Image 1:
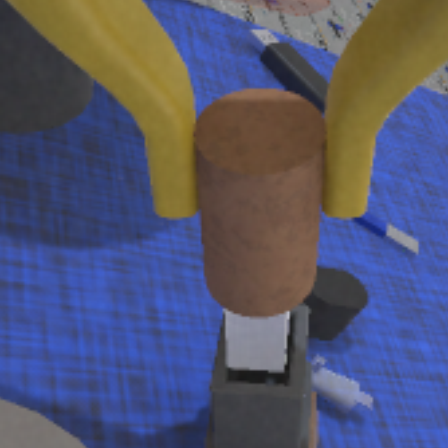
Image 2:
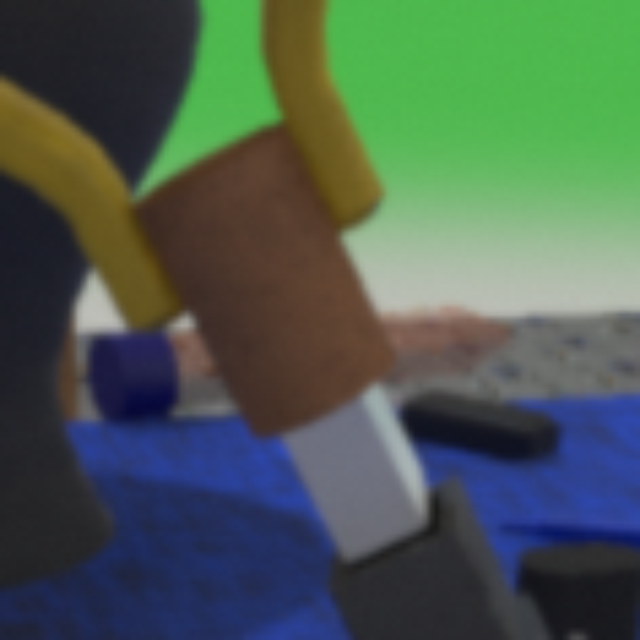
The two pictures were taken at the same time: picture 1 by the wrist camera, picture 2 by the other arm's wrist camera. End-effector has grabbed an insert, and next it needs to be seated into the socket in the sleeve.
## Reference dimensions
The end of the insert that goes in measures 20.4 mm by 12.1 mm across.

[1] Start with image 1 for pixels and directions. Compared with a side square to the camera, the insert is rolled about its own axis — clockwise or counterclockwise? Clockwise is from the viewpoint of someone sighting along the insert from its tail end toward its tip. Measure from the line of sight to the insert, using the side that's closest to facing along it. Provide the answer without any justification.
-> Clockwise
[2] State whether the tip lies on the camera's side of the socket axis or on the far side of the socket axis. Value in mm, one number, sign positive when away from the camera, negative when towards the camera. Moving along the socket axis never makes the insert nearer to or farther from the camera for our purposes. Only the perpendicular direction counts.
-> 1.8
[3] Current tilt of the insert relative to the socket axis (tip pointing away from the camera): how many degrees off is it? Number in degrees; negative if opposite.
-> 2
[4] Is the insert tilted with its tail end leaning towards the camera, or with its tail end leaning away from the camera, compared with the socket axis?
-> Towards
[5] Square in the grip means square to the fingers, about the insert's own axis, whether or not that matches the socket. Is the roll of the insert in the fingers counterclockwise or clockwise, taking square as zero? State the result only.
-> Clockwise
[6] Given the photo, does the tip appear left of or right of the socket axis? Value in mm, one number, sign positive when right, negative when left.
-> -0.4
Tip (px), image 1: (260, 335)
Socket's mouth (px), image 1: (262, 344)
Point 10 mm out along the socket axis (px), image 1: (262, 312)
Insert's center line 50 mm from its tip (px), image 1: (260, 145)
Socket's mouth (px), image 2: (393, 529)
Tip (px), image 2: (387, 521)
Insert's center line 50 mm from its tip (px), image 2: (220, 188)
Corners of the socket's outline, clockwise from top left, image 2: (355, 526), (436, 488), (435, 532), (348, 572)
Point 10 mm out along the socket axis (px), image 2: (362, 465)
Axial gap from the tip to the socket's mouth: 0.9 mm
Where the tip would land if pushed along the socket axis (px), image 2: (390, 527)
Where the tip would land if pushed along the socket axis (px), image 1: (260, 338)
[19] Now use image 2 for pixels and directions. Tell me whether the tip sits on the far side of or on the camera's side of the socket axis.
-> Far side
